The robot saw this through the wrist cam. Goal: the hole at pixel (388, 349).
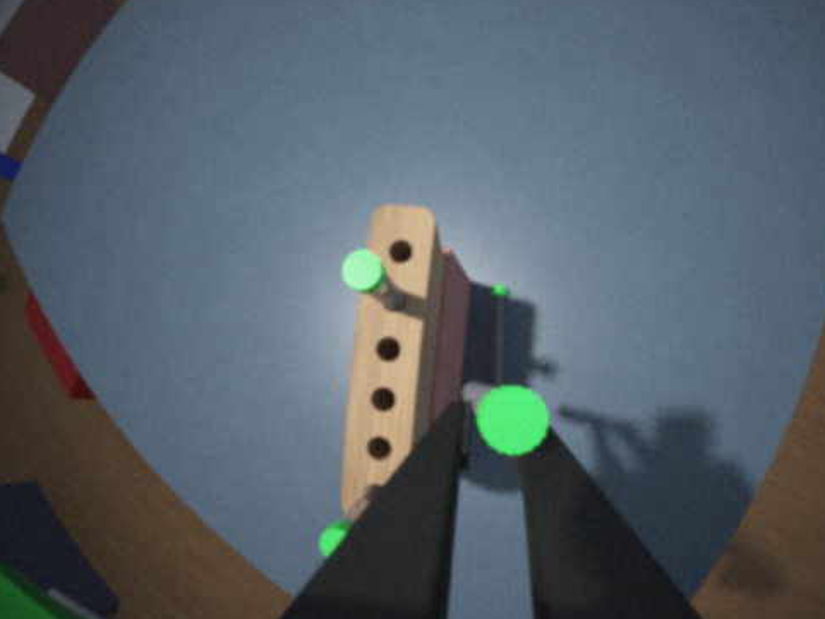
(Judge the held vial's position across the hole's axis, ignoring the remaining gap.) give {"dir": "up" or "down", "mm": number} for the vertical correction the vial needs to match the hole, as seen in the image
{"dir": "up", "mm": 17.0}
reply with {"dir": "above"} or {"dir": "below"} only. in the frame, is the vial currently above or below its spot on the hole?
{"dir": "below"}
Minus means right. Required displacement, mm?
34.7 mm
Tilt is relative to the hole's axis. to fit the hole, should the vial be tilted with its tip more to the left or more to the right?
right
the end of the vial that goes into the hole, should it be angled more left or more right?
right
